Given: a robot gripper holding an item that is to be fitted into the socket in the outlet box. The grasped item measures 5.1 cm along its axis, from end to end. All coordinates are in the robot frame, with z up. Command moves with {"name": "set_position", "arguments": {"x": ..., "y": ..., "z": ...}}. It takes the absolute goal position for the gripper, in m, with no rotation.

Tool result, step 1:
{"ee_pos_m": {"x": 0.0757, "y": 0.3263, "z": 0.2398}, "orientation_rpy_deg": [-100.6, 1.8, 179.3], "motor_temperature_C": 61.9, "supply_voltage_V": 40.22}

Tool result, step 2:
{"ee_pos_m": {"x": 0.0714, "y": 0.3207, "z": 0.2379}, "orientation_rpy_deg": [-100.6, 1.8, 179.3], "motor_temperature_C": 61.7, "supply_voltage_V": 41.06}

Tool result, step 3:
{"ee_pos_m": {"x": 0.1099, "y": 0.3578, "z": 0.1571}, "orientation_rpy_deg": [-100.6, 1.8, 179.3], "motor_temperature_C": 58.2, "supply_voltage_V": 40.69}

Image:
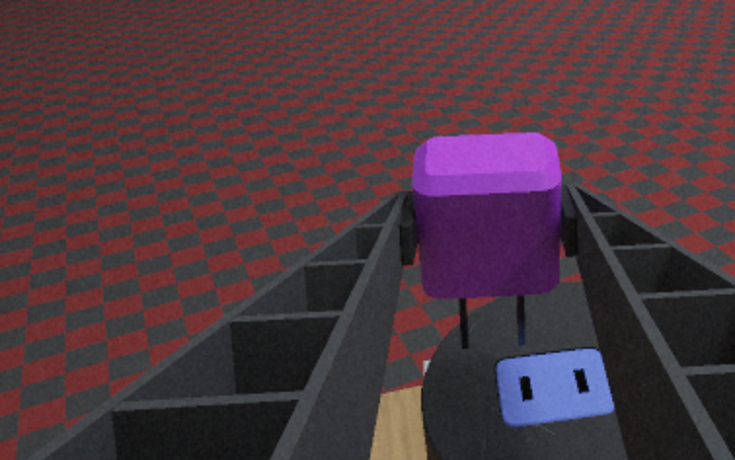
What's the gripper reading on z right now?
0.1571 m

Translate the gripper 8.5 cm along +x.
{"name": "set_position", "arguments": {"x": 0.1949, "y": 0.3578, "z": 0.1571}}
